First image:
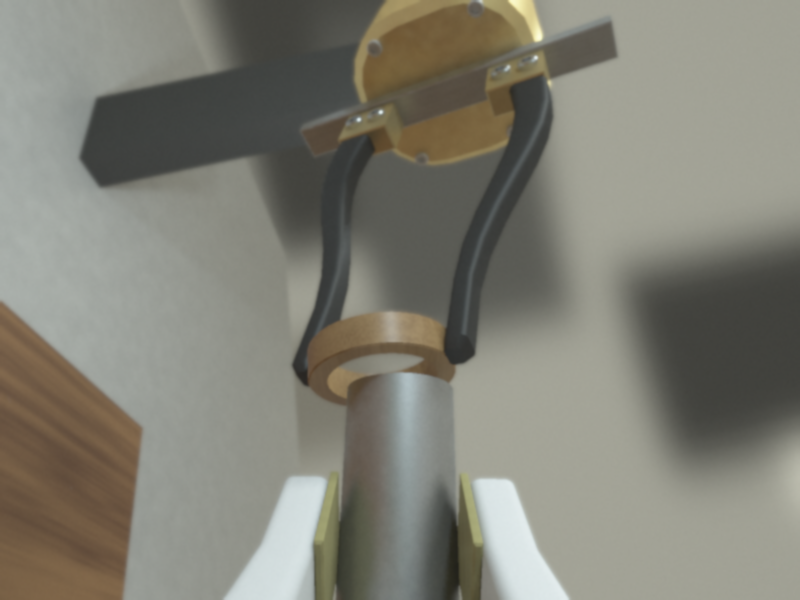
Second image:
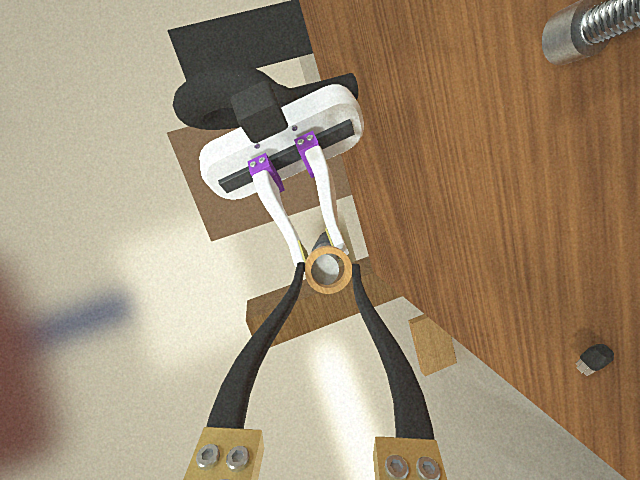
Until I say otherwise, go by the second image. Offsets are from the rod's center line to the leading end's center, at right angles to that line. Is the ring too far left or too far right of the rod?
right

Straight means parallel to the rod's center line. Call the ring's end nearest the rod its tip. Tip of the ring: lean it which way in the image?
Right

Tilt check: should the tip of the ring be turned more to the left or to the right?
right

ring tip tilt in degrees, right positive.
-8

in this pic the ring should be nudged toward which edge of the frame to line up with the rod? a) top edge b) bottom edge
b

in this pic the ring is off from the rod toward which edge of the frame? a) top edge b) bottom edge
a

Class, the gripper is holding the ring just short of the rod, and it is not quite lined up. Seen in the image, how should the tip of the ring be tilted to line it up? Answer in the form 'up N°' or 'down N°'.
down 3°

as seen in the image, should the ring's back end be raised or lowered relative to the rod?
it should be raised.
